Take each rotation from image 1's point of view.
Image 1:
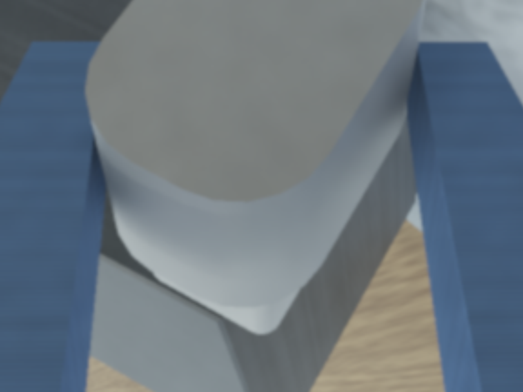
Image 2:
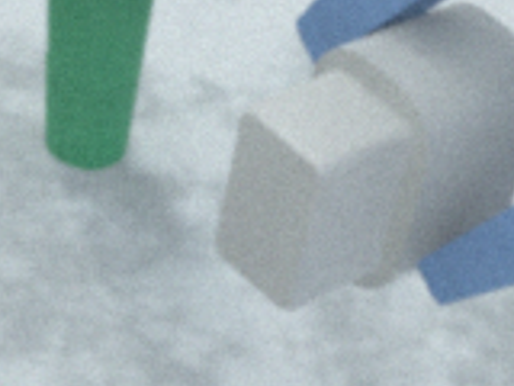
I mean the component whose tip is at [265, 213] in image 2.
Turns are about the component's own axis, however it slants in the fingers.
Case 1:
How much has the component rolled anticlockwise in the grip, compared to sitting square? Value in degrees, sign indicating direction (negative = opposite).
-31

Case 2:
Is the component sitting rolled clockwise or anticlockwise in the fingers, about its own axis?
clockwise
